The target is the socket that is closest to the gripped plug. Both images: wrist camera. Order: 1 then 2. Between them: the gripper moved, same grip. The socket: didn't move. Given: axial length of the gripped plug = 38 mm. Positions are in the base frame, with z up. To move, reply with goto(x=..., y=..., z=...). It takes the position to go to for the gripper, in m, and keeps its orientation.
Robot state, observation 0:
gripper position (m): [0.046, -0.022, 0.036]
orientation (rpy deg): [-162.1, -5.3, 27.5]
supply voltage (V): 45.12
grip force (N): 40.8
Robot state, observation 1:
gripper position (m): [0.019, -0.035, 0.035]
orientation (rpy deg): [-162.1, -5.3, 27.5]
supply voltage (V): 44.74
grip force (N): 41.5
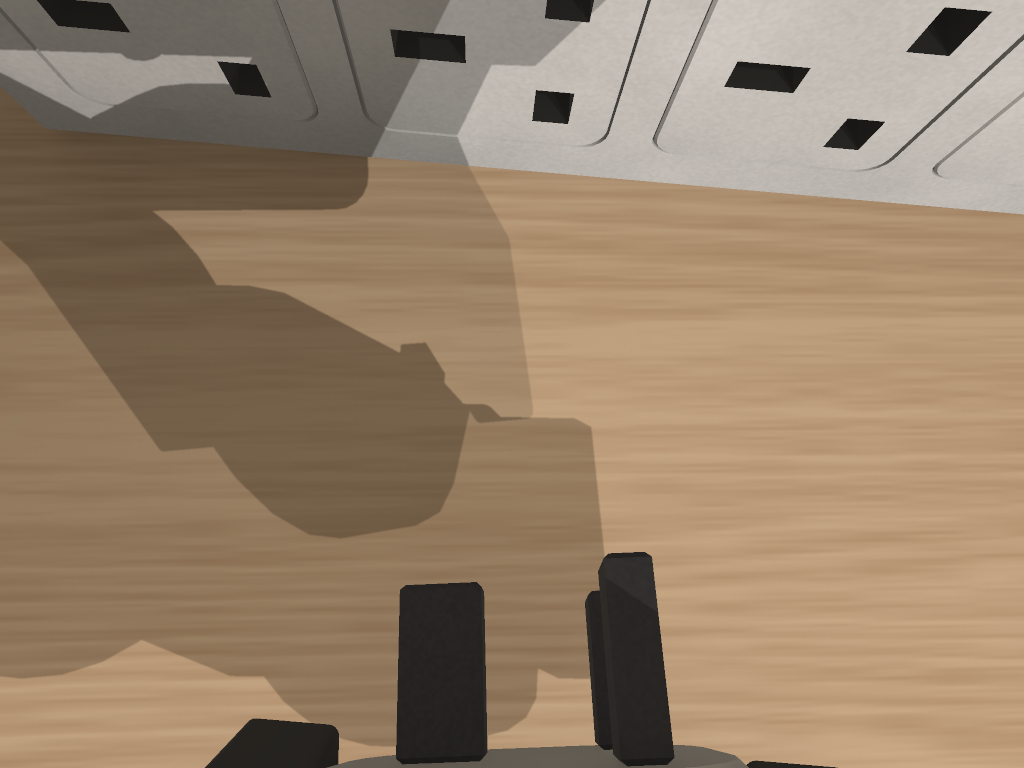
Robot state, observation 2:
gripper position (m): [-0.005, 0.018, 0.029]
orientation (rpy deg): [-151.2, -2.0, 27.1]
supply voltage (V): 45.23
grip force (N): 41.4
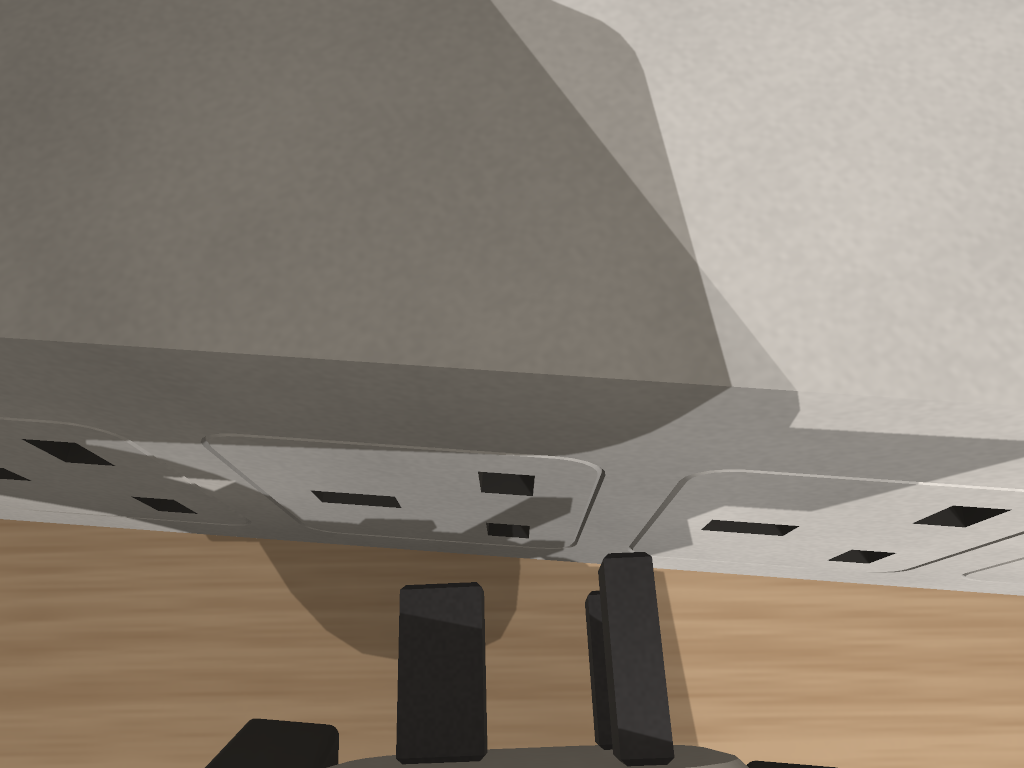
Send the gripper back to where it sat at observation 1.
goto(x=0.019, y=-0.035, z=0.035)
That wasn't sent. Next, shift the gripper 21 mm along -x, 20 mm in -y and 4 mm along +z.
goto(x=-0.026, y=-0.002, z=0.033)
